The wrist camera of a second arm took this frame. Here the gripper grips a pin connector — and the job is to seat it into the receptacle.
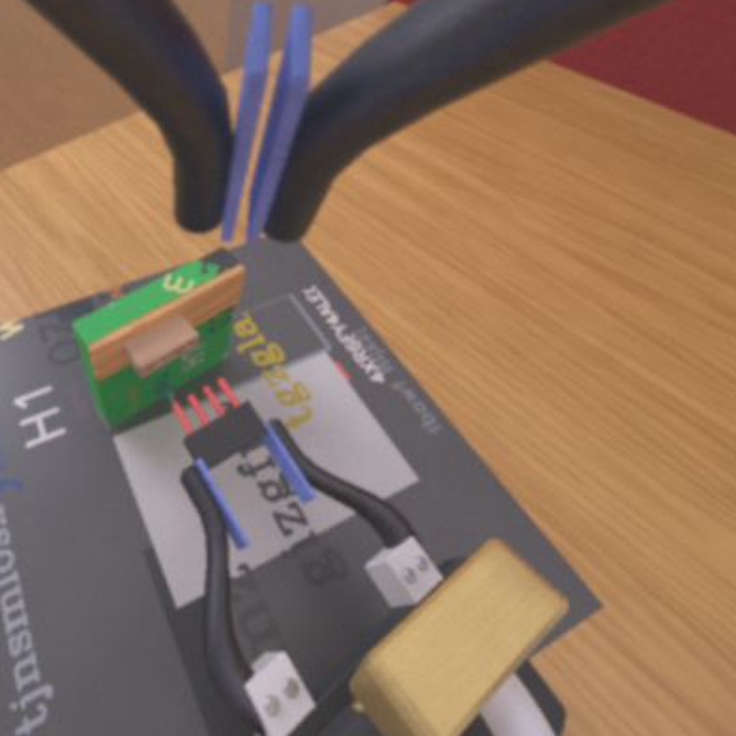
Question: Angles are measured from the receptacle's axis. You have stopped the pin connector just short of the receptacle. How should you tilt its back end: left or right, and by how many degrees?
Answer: Right, 6°
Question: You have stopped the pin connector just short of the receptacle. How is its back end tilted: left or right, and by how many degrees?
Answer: Left, 6°
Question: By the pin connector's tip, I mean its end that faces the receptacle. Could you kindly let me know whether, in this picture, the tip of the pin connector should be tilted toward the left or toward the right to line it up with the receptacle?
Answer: The tip should be tilted toward the left.
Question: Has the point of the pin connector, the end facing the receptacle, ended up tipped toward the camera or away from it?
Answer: Toward the camera
